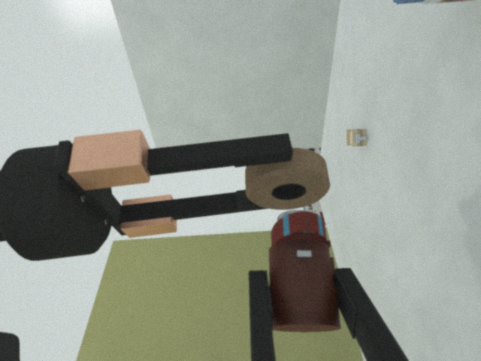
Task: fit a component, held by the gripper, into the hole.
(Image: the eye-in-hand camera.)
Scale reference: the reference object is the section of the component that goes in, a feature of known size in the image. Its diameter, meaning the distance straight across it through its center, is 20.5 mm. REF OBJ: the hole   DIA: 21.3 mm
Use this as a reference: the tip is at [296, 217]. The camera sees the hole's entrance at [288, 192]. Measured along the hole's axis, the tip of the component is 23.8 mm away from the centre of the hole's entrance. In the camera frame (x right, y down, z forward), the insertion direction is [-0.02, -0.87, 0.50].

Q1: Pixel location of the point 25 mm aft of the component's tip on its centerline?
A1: [299, 264]
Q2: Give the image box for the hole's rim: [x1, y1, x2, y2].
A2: [271, 183, 306, 200]
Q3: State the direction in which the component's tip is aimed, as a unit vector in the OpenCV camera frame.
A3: [0.02, -0.87, 0.50]
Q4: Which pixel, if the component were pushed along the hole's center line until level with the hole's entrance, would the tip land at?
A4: [291, 178]
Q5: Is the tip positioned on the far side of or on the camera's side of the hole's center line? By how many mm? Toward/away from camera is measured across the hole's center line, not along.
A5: 16 mm to the camera's side
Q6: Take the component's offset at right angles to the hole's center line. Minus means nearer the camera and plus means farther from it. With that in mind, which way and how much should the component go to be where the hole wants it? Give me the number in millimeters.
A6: +16 mm
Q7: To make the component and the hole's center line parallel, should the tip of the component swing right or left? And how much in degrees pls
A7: 2° left
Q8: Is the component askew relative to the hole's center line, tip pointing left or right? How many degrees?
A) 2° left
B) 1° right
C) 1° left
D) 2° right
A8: D
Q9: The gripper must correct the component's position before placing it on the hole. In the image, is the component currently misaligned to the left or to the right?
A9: To the right
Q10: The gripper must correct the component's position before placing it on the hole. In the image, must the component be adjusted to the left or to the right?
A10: To the left
